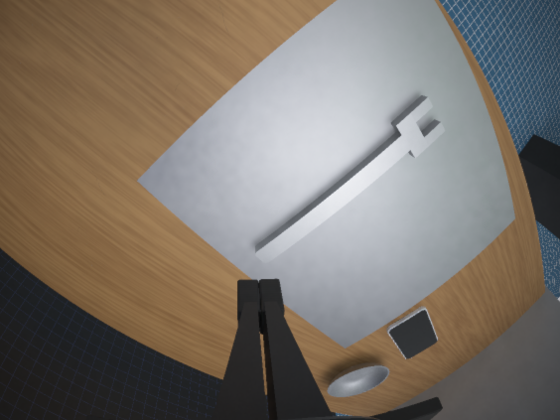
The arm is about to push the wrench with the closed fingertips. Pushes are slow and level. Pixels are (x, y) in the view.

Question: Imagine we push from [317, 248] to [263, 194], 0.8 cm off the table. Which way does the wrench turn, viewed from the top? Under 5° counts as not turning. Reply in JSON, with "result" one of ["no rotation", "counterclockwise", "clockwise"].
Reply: {"result": "clockwise"}
